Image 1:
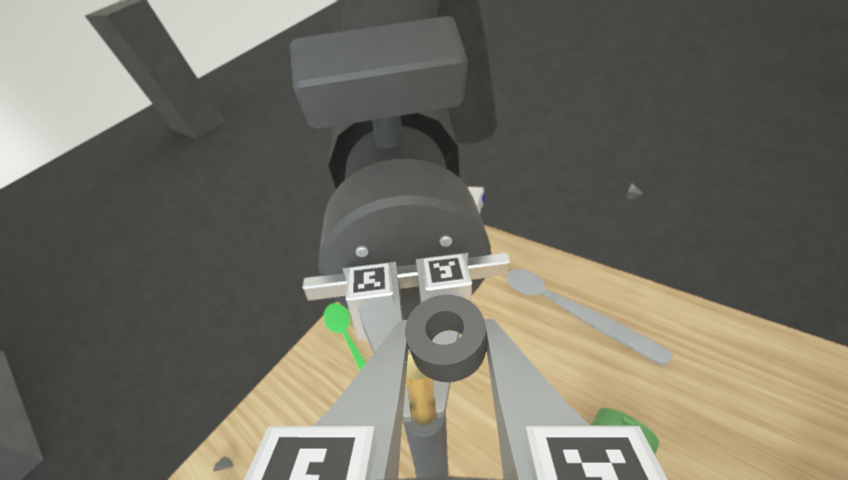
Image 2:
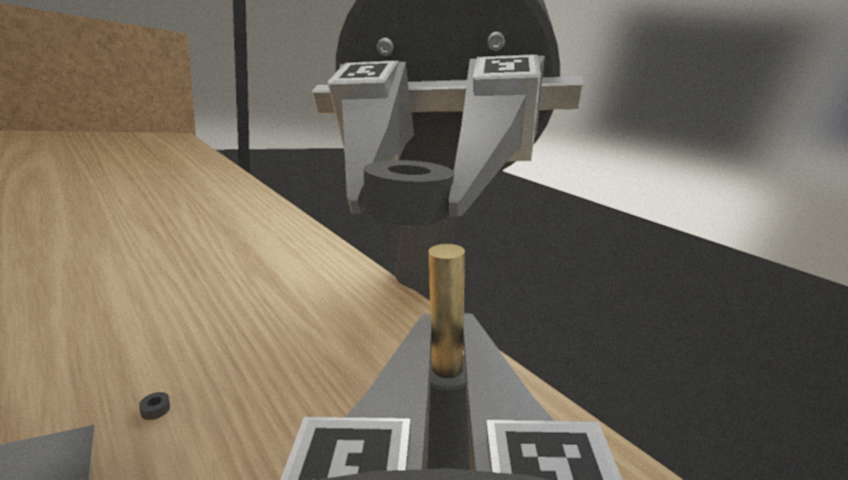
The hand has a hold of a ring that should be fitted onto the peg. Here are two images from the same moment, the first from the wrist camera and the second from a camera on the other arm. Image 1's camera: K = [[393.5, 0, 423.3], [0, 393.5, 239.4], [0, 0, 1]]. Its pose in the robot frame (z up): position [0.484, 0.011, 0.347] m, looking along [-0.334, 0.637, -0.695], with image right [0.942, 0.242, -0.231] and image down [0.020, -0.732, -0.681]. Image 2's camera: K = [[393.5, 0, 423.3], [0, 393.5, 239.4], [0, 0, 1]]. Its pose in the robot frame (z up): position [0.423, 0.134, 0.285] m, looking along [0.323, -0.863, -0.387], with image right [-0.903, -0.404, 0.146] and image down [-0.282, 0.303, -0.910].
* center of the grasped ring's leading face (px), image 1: [448, 346]
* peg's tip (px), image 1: [417, 365]
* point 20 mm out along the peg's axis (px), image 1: [411, 325]
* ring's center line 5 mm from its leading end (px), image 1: [446, 336]
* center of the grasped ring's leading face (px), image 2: [407, 210]
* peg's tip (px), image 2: [446, 251]
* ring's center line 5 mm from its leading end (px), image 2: [408, 188]
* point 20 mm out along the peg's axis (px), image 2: [445, 164]
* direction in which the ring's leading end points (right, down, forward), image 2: [-0.06, 0.92, 0.38]
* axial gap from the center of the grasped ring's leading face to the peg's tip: 9.6 mm
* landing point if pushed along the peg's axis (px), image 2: [409, 249]
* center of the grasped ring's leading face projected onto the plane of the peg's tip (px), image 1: [449, 364]

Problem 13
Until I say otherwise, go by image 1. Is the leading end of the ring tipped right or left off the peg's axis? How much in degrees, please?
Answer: right, 5 deg

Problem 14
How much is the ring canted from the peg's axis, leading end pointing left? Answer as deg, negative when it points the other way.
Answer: -5

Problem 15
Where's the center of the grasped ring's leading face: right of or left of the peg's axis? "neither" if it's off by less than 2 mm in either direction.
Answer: right

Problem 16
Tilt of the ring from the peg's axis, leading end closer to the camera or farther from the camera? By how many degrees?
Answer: 0 deg

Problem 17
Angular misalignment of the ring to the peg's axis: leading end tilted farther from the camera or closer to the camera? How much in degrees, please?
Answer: 0 deg

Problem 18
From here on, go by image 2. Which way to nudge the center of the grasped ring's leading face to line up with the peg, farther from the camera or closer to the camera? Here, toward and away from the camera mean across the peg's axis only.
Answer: closer

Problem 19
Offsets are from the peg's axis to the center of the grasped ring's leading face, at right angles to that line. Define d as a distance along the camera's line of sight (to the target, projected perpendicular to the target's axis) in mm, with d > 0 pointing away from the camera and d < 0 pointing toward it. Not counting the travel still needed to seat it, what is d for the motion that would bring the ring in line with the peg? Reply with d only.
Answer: -1.4
